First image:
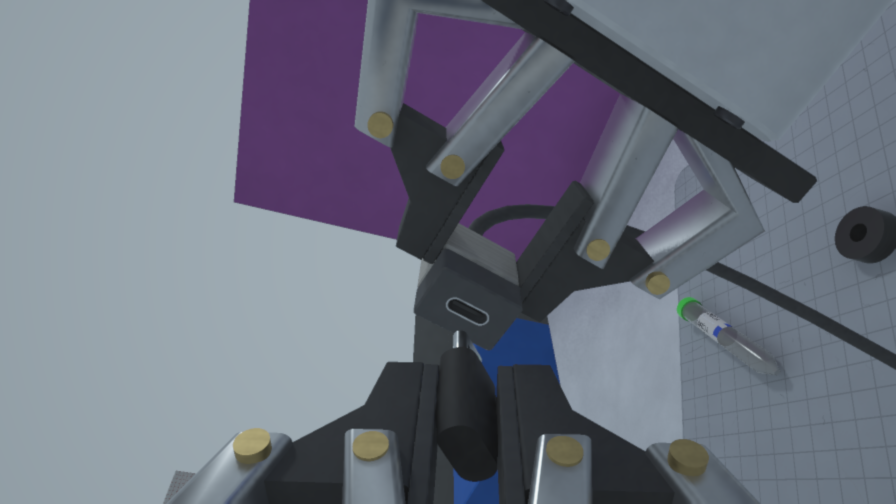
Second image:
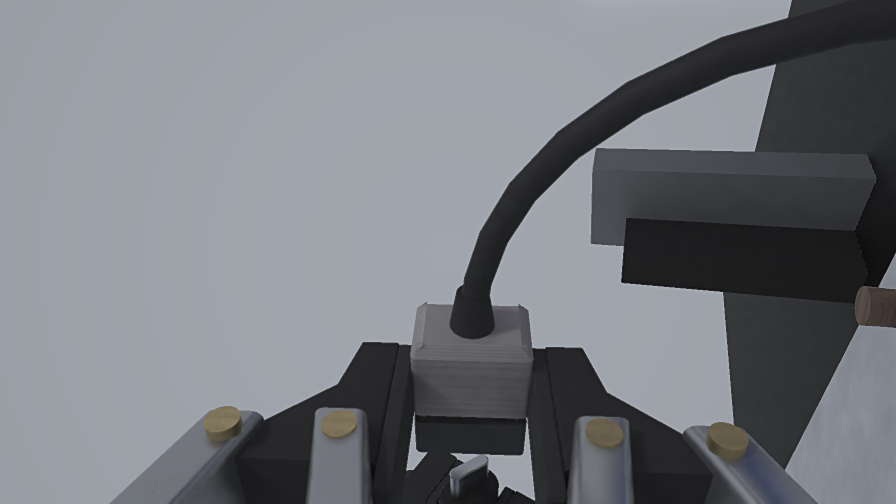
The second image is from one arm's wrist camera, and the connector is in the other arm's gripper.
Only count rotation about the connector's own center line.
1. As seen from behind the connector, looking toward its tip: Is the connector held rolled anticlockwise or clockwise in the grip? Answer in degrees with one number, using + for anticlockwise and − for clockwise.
26

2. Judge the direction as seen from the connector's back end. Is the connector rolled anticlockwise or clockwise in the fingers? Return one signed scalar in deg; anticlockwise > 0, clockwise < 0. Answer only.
26

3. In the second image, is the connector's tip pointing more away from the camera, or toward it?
toward
